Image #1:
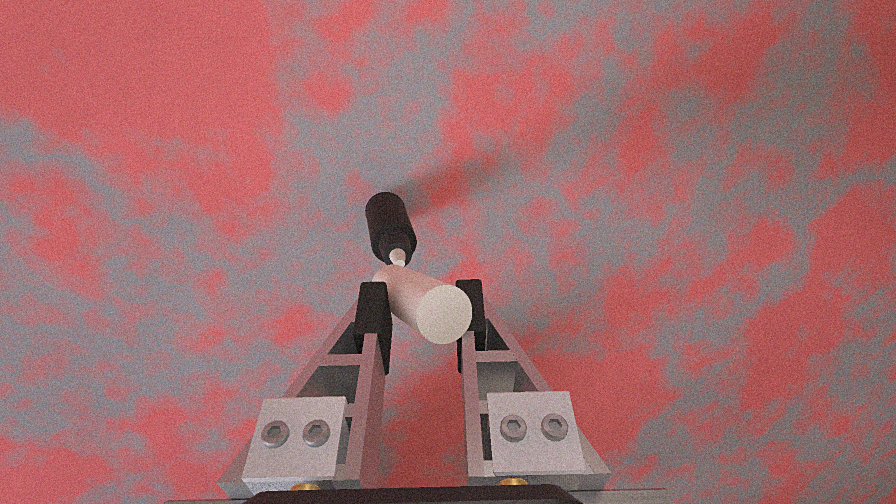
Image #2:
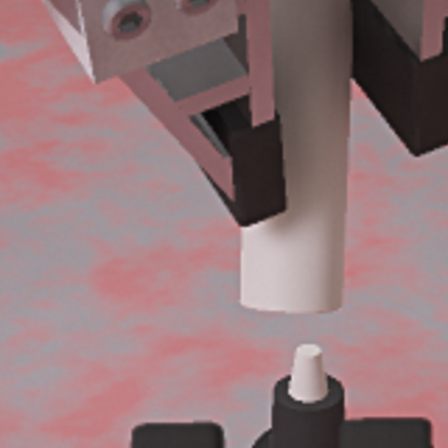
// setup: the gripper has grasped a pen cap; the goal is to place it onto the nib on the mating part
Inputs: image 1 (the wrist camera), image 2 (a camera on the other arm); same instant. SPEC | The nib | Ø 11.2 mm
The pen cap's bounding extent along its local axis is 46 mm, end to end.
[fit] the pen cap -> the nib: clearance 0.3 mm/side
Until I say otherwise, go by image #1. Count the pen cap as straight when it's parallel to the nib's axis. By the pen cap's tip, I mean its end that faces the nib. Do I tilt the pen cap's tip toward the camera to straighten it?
Yes.
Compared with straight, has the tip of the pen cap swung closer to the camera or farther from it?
farther
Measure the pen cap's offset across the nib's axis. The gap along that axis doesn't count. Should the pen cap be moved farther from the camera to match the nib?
No
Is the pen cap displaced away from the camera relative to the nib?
Yes
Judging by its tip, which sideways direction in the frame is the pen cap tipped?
Left
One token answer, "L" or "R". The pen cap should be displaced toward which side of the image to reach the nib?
R
